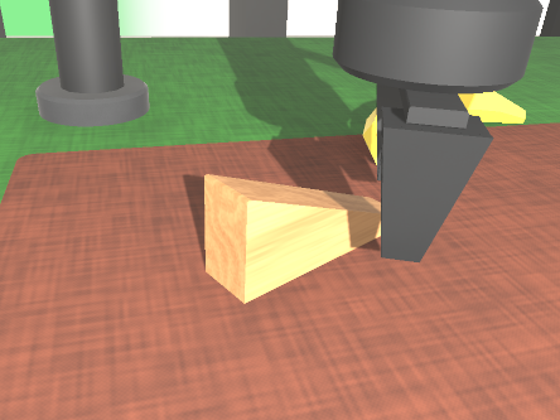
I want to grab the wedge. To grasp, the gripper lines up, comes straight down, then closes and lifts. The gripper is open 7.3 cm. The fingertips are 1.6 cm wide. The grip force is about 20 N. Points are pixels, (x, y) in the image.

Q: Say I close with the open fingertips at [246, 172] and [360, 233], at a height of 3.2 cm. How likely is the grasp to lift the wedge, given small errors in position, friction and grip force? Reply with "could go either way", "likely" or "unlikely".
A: likely
